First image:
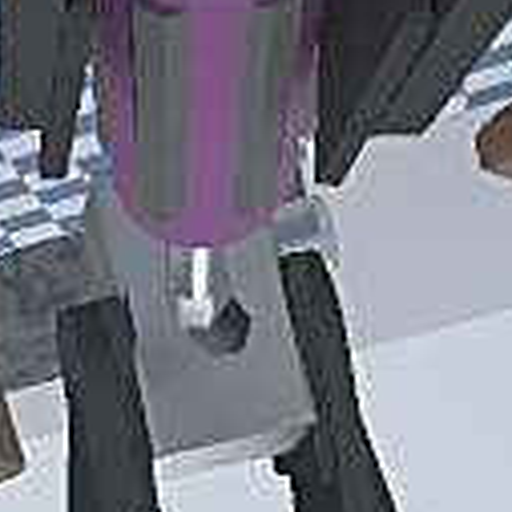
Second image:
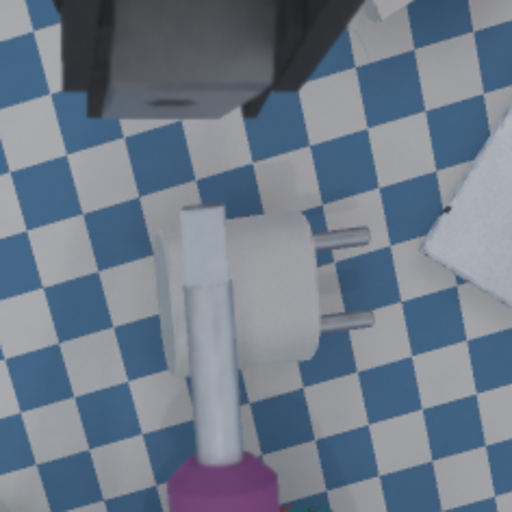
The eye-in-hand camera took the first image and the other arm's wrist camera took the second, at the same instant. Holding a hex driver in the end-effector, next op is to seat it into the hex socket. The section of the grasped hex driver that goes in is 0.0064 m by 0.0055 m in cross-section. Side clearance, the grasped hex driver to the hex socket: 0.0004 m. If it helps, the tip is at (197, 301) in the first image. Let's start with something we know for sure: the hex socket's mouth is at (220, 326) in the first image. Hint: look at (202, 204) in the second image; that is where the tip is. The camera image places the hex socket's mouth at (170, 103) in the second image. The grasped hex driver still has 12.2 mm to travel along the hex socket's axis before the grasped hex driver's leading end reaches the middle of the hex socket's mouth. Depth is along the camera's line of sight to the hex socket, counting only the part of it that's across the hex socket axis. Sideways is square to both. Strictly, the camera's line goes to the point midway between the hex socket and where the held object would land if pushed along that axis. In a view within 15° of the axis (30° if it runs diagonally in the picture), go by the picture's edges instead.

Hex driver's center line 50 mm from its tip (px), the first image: (206, 88)
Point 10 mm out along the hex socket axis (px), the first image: (235, 298)
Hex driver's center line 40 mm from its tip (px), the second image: (222, 498)
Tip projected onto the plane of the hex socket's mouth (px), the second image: (206, 103)
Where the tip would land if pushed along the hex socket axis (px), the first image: (180, 334)
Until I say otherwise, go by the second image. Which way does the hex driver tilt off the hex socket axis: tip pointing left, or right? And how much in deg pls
Left, 6.5°
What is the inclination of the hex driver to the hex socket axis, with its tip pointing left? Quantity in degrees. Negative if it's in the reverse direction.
6.5
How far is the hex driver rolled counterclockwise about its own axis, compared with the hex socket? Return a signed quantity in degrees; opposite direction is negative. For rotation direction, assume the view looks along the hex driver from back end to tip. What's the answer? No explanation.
-18.4
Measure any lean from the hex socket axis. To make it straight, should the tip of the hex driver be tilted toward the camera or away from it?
The tip should be tilted 3.8° away from the camera.
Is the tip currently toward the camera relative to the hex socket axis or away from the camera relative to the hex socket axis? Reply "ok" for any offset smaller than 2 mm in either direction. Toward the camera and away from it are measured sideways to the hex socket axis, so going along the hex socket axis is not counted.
ok
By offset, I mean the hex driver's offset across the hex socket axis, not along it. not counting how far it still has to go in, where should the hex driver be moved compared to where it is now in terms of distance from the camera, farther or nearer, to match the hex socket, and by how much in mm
nearer, 0.7 mm
